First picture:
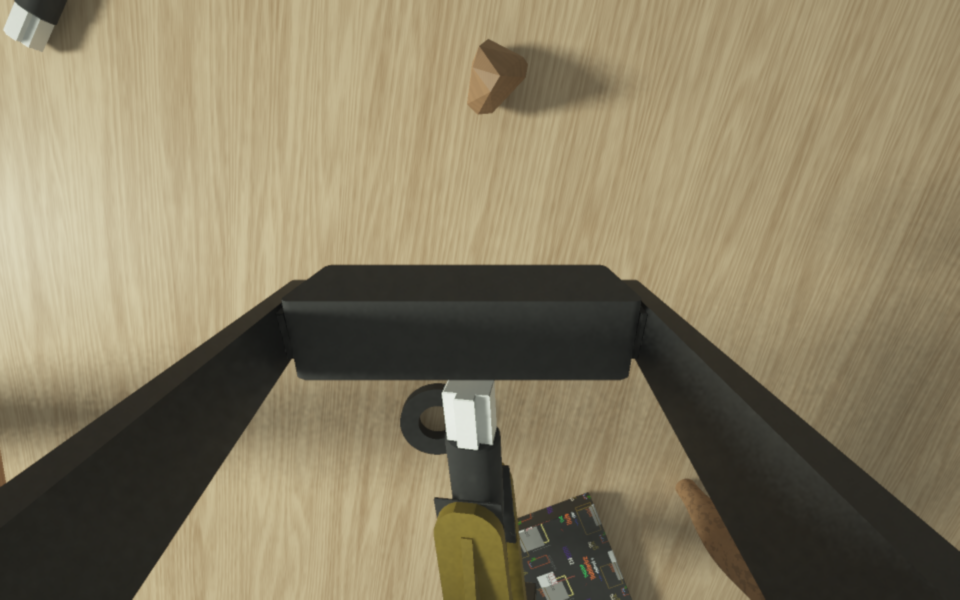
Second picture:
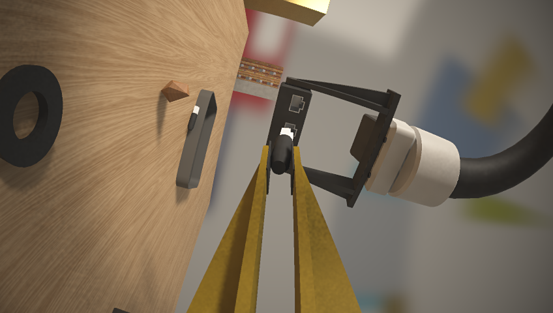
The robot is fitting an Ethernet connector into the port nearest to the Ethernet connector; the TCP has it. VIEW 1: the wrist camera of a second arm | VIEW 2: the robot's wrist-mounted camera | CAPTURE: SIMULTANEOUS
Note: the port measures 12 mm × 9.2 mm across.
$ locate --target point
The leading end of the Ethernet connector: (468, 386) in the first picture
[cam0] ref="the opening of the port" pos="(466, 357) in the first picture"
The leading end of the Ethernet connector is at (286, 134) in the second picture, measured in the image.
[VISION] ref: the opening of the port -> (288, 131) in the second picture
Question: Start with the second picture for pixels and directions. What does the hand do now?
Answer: Tilt the Ethernet connector's back end 3.1° right and 2.8° to the near side, pivoting on its leading end. Turn it 11.9° clockwise, as seen from its back end. Move the Ethernet connector 2 mm right. Then push it straight in.

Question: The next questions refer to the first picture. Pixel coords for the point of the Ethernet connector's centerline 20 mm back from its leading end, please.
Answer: (473, 447)

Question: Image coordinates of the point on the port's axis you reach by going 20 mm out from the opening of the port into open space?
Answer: (467, 427)

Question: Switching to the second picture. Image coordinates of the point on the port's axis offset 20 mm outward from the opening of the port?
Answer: (287, 140)

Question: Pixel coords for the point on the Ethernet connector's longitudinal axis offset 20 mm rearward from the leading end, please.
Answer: (283, 146)

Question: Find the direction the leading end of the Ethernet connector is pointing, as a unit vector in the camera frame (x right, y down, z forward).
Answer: [0.13, -0.48, 0.87]

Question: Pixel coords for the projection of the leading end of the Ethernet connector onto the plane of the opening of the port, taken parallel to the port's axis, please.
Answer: (286, 131)

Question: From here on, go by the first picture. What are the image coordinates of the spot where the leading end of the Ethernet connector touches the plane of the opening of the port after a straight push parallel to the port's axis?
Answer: (468, 354)
